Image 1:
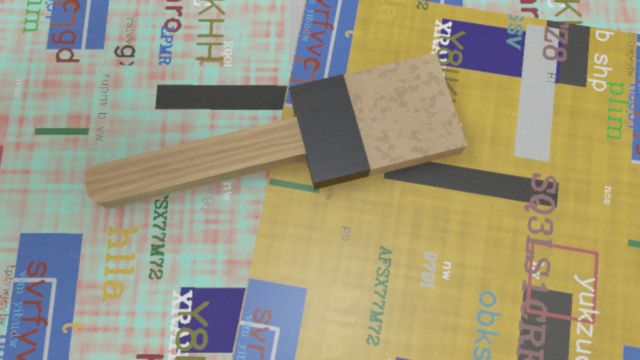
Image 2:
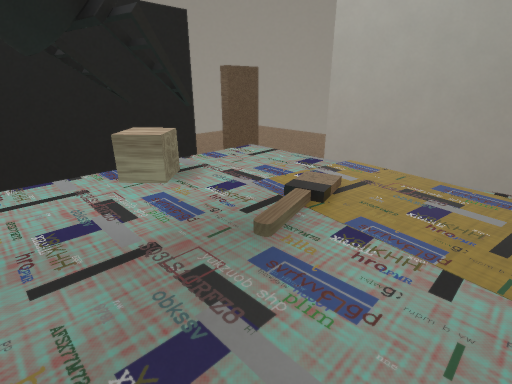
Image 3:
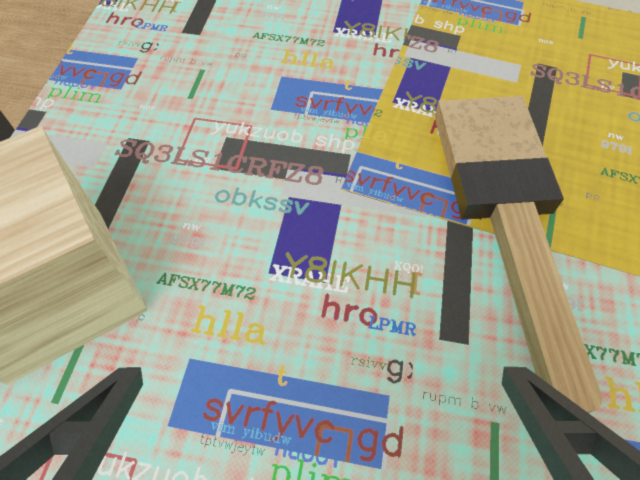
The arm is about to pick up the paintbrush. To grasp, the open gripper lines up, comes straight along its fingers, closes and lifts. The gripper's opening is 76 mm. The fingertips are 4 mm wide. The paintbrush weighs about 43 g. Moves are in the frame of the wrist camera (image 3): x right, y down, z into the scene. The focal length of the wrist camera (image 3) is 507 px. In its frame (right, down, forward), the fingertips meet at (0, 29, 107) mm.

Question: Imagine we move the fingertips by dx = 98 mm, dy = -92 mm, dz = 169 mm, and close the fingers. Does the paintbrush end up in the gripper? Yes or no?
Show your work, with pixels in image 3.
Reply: Open fingertips: (431, 124) and (571, 124)
Their height above the table: 8 mm
Way in: clear.
The fingers overlap it by 9 mm from their tips.
Width at the pads: 46 mm
Once gripped, the pads press on it head-on.
Weight: about 43 g
Center of mass: (509, 204)
The pads can hold that.
Answer: Yes

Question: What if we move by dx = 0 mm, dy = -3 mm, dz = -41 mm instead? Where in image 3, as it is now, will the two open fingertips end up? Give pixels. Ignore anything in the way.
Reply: (34, 434) and (614, 434)

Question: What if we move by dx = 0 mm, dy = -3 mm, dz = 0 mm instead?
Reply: (142, 359) and (502, 359)

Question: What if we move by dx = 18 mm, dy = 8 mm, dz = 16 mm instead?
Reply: (237, 389) and (550, 389)

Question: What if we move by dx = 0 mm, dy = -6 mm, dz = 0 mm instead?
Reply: (142, 346) and (502, 345)

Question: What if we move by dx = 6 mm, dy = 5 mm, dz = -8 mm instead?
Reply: (159, 414) and (550, 414)

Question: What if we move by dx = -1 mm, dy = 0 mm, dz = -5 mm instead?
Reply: (128, 383) and (507, 382)

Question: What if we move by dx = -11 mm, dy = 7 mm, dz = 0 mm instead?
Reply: (91, 408) and (451, 408)

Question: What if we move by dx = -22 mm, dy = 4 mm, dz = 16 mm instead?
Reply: (73, 376) and (387, 376)
